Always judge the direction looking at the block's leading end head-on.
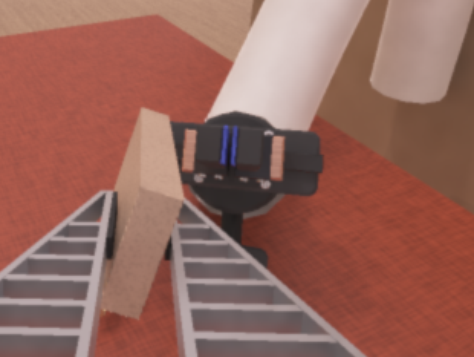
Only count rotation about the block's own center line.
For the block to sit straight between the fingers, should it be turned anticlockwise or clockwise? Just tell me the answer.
Clockwise
